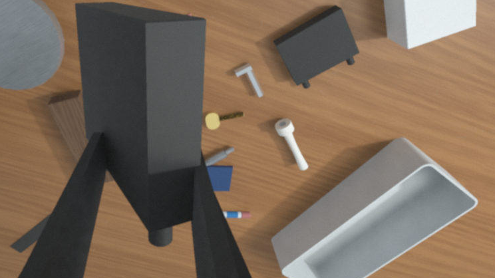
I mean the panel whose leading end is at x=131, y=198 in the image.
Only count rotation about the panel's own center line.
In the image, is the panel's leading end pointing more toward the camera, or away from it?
away

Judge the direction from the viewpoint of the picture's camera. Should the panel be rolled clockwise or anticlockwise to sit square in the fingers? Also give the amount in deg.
25° clockwise
